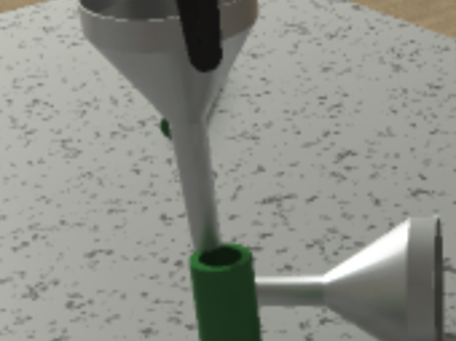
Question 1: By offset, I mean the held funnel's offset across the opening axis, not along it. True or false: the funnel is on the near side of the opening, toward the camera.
False
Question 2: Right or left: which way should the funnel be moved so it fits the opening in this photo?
right
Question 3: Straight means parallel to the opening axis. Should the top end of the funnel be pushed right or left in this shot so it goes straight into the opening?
Right.
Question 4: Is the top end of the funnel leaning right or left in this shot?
Left.
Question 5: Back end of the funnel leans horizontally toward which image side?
Left
